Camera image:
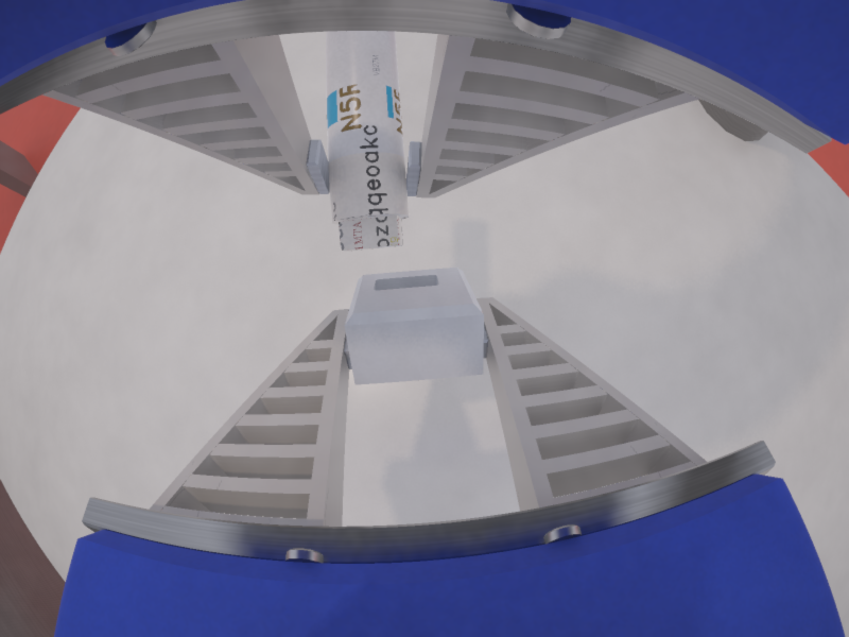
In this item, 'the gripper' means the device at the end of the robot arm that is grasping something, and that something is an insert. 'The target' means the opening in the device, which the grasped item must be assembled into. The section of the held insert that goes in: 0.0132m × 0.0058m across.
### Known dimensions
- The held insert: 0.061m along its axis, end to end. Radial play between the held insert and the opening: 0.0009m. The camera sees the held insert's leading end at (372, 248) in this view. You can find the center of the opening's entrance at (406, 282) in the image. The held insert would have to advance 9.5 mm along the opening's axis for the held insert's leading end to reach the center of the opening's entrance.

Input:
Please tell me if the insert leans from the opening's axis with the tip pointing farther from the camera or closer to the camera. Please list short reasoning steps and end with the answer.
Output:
If it were straight, the insert would be seen about 76° from end-on
It's seen about 93° from end-on
Its back end leans 93 - 76 = 17° farther from the camera, so its tip points closer to the camera
Answer: closer
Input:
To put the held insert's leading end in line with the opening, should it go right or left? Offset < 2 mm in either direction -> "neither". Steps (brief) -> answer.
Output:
Tip at (372, 248), opening at (406, 282)
Gap along the axis ≈ 9.5 mm
Pushed straight in, it lands at (377, 287)
Its miss has a component of 29.7 px left
Scale that way ≈ 4.28 px/mm
Offset = 29.7 / 4.28 = 6.9 mm
Answer: right
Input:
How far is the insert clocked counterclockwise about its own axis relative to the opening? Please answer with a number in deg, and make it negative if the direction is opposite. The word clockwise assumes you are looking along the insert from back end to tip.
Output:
-9
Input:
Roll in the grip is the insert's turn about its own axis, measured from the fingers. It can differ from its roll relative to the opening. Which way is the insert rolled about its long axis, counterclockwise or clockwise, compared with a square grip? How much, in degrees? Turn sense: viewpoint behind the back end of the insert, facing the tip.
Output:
clockwise, 11°
